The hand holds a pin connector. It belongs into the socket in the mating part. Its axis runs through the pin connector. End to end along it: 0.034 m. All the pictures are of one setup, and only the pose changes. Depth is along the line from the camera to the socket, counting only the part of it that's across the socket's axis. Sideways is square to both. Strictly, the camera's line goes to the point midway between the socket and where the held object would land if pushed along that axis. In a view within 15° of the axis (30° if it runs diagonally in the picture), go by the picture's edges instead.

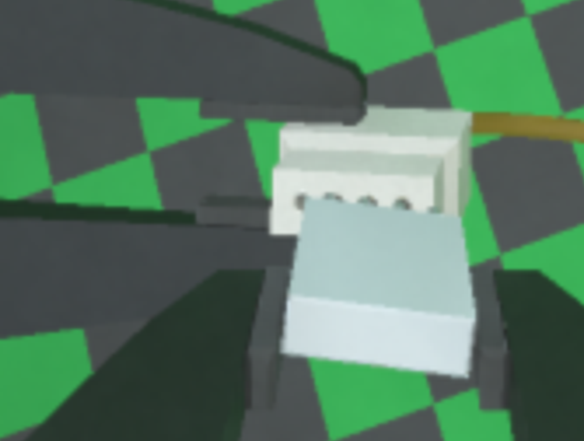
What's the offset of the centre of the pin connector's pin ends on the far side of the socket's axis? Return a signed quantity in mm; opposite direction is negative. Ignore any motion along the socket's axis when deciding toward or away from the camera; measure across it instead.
-3.2

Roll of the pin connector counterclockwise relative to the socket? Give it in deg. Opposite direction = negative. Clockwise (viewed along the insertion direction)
-7

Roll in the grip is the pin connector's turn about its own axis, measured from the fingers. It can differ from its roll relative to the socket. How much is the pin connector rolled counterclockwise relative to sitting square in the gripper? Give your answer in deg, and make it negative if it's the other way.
-7
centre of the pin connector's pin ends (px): (380, 205)

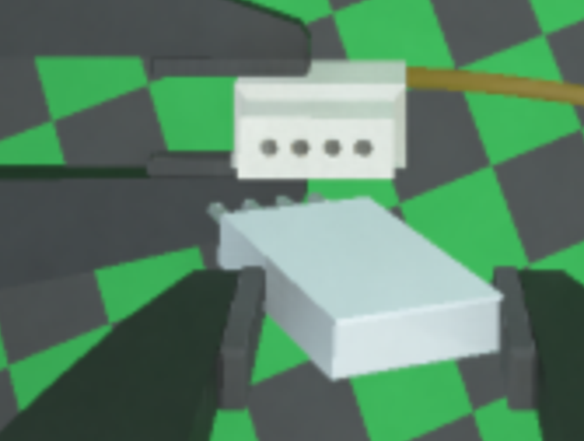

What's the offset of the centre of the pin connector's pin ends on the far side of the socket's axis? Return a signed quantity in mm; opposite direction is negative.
+1.5

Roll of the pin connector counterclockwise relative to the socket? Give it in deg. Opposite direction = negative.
-2

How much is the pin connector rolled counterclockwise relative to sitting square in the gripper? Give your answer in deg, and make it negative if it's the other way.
-2
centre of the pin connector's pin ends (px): (265, 204)

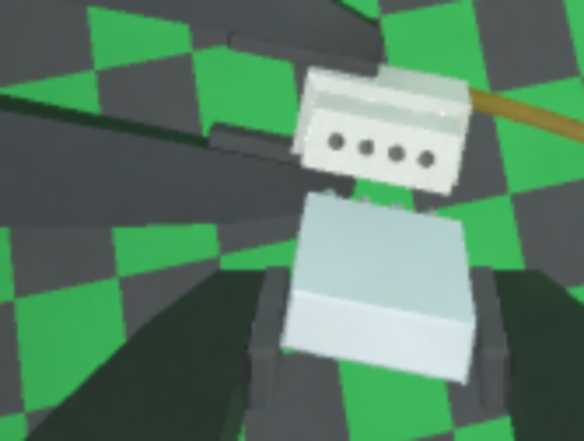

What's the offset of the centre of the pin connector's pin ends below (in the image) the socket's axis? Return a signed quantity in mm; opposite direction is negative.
+0.2

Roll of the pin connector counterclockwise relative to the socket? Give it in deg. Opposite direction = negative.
0

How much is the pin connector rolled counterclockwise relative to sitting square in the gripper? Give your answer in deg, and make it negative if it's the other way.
-11
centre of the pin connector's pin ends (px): (380, 205)

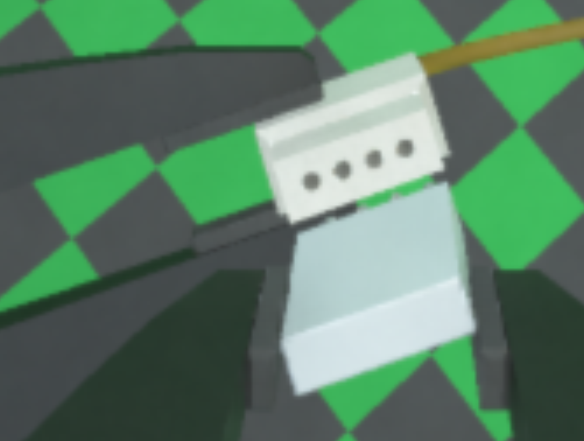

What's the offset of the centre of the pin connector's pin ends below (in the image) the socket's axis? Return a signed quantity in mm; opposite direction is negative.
+1.7

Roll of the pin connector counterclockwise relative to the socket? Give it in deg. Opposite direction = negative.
+1

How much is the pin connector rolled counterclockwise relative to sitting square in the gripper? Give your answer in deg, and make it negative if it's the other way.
+19
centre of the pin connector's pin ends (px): (380, 205)

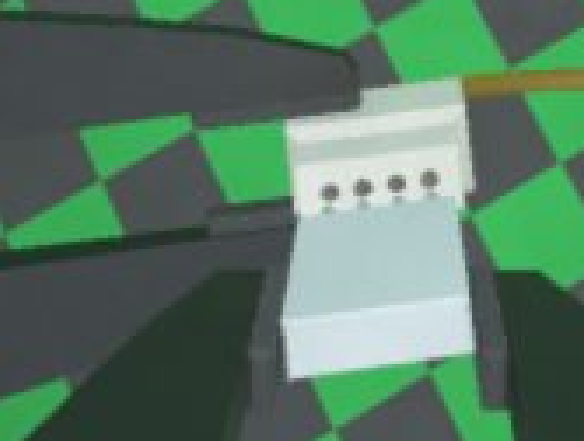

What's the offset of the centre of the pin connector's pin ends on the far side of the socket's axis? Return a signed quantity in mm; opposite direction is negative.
-0.1

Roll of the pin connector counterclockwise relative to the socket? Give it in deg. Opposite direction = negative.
0

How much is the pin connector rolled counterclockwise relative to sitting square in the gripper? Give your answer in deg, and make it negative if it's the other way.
+8
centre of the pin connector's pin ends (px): (380, 204)

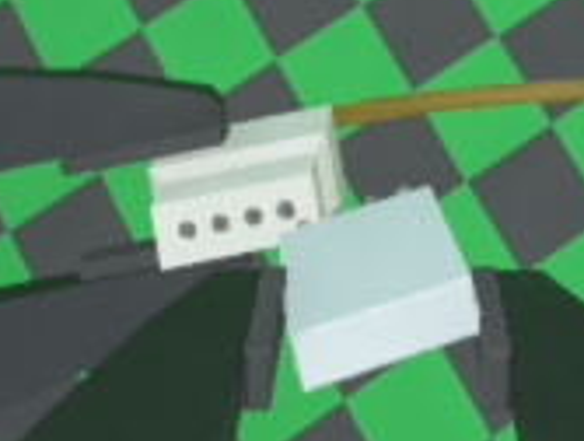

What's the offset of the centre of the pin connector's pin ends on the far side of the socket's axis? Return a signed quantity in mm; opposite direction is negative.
-5.6

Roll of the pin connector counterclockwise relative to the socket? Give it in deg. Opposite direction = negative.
+4

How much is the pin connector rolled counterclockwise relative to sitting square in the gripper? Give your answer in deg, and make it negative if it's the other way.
+16
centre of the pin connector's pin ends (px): (353, 209)

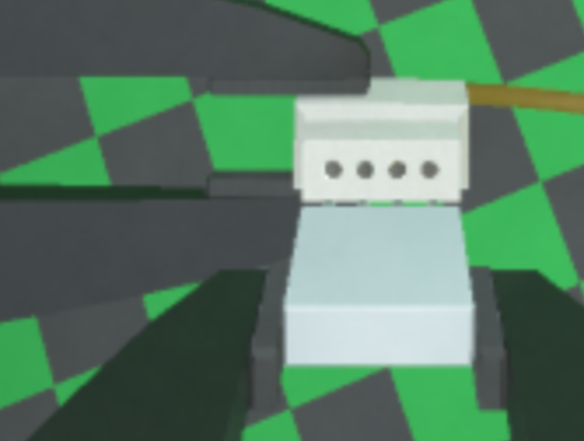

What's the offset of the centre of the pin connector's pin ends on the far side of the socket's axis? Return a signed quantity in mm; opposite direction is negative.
0.0

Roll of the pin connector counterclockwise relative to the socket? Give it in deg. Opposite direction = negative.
0

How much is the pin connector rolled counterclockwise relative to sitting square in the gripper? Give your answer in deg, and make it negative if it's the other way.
0
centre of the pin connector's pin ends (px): (380, 205)

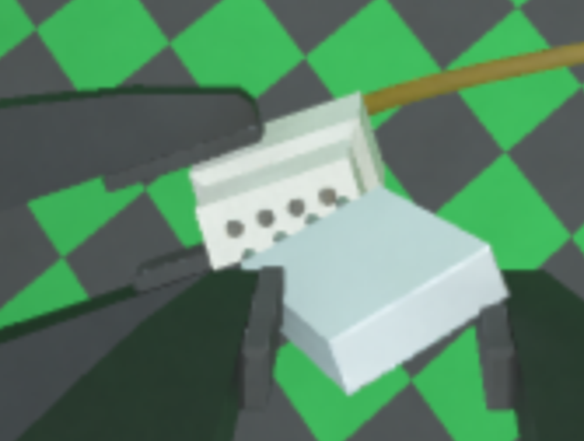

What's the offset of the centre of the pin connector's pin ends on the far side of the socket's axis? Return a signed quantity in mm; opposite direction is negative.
-2.5

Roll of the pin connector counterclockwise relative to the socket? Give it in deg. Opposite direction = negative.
+4

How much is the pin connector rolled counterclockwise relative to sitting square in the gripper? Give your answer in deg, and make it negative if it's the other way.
+24
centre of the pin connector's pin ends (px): (295, 228)
